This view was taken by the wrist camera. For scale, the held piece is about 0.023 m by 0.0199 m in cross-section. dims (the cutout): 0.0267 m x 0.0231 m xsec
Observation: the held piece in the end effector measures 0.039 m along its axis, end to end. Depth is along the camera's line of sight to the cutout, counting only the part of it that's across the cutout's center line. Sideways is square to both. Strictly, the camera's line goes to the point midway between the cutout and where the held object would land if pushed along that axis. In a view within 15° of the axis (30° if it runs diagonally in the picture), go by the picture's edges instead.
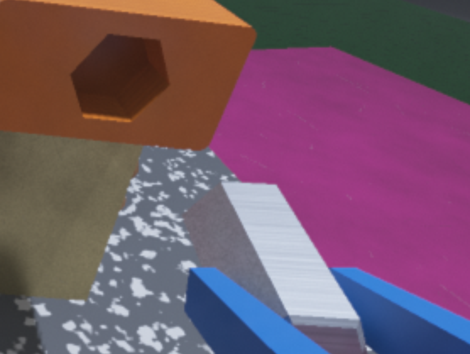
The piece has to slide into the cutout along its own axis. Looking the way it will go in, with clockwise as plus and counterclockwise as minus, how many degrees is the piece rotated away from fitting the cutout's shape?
-6°

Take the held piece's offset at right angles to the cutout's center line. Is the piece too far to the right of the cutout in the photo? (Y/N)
Y

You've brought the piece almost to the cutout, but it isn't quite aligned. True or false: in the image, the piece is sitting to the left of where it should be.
False

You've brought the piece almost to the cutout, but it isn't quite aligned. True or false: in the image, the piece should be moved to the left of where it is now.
True

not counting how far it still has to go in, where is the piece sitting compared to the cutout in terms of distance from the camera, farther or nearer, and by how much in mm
farther, 25.7 mm

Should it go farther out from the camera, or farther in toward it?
Farther in toward the camera, 25.7 mm.

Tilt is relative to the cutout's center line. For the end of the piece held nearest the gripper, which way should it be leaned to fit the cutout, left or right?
right
